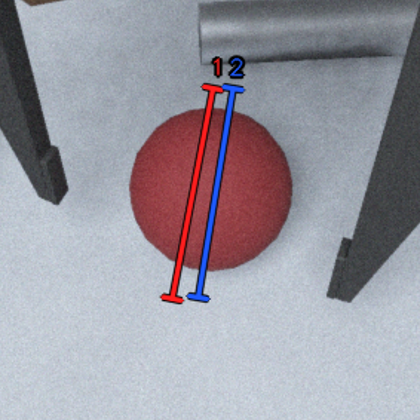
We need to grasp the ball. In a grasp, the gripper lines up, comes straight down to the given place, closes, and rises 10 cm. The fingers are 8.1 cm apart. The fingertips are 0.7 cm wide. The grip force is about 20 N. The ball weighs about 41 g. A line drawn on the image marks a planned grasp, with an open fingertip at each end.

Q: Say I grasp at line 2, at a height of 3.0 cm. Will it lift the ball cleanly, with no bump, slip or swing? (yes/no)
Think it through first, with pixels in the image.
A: Open fingertips: (198, 297) and (233, 88)
Way in: clear.
The fingers overlap it by 2.1 cm from their tips.
Width at the pads: 4.8 cm
Once gripped, the pads press on it about 10° from head-on.
Weight: about 41 g
Center of mass: (210, 188), 0.2 cm horizontally from the middle of where it's gripped
The pads can hold that.
Answer: yes
